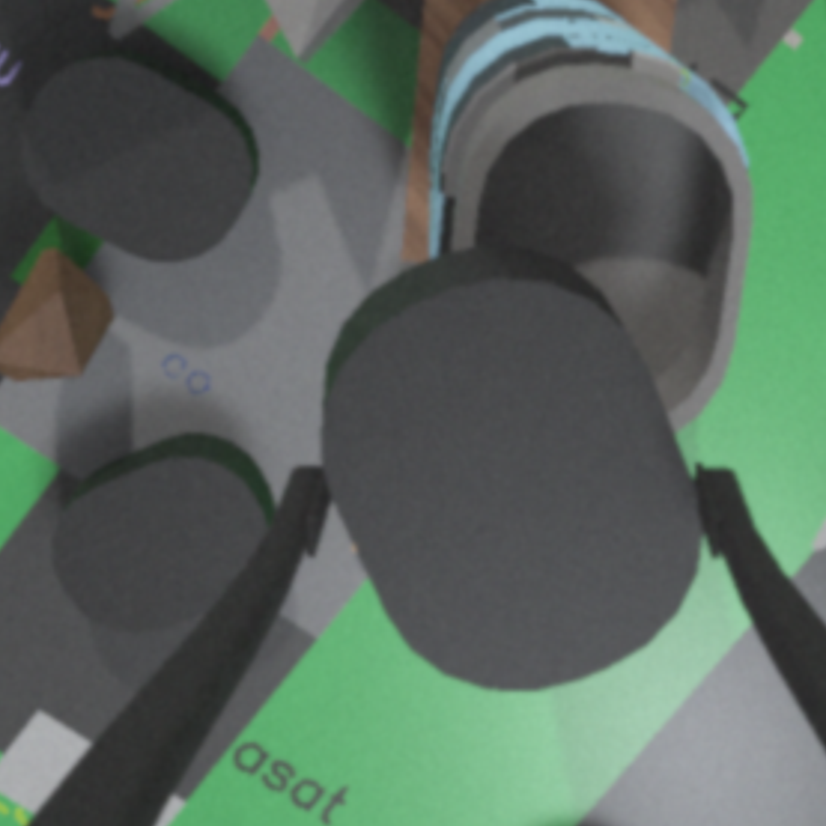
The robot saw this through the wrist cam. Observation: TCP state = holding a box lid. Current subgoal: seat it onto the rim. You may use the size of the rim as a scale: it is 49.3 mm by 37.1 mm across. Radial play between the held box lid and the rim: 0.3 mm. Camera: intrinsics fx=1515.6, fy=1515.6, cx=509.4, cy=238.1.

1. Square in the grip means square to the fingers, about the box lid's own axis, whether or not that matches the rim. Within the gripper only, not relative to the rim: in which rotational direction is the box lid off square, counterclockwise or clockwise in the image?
Counterclockwise
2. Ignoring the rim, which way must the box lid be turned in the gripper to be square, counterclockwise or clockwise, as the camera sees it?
It must be turned clockwise in the gripper.
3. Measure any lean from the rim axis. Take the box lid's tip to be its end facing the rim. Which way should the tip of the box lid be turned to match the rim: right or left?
Right
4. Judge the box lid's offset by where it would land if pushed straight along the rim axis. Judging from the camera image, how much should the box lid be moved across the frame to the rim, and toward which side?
17.3 mm toward the right
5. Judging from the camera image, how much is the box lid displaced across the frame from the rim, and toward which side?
17.3 mm toward the left
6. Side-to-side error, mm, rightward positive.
-17.3 mm
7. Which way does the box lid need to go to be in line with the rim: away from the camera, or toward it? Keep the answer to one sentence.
It needs to go toward the camera.
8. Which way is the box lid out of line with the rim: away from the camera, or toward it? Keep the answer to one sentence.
It is out of line away from the camera.
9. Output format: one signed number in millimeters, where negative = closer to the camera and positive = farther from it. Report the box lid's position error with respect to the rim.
18.4
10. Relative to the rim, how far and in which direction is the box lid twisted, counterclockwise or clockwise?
It's twisted 28° counterclockwise.
